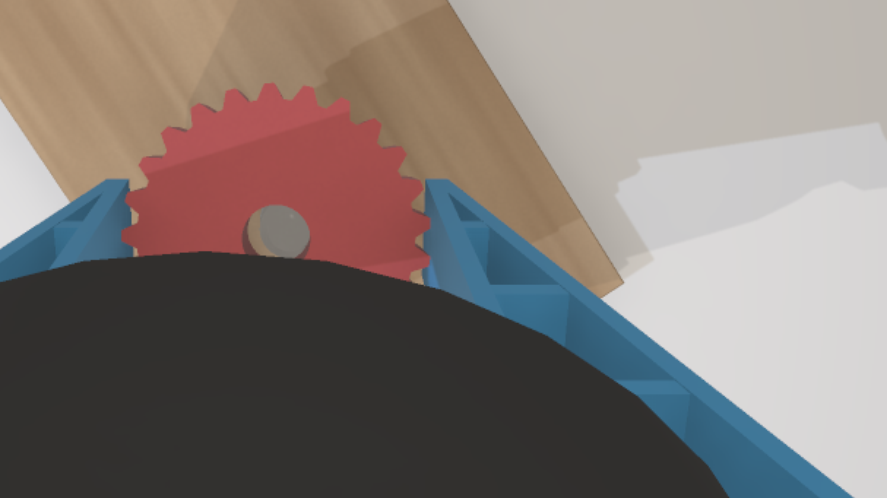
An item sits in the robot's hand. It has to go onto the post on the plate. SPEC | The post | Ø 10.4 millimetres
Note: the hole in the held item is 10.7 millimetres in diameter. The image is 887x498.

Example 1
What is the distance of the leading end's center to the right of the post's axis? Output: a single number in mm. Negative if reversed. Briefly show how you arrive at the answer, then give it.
Leading end at (279, 230), post at (289, 229)
Gap along the axis ≈ 1.3 mm
Pushed straight on, it lands at (278, 229)
Its miss has a component of 10.9 px left
Scale that way ≈ 5.83 px/mm
Offset = 10.9 / 5.83 = 1.9 mm
Answer: -1.9
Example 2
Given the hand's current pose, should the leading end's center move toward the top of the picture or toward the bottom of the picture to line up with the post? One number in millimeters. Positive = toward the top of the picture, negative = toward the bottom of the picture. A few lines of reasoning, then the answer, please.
Leading end at (279, 230), post at (289, 229)
Gap along the axis ≈ 1.3 mm
Pushed straight on, it lands at (278, 229)
Its miss has a component of 0.3 px toward the bottom of the picture
Scale that way ≈ 5.8 px/mm
Offset = 0.3 / 5.8 = 0.1 mm
Answer: 0.1
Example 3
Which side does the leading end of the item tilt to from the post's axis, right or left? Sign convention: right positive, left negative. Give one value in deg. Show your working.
Leading end at (279, 230)
10 mm back along its center line: (277, 236)
If it were straight, that would be at (280, 236)
The difference has a component of 3.1 px left
At about 6.25 px/mm, that's 3.1 / 6.25 = 0.5 mm
Its rear end leans asin(0.5 / 10) = 3° that way, so its leading end points right
Answer: 3
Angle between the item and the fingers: 15°
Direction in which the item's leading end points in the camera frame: [0.00, -0.06, 1.00]
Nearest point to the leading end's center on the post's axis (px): (290, 230)
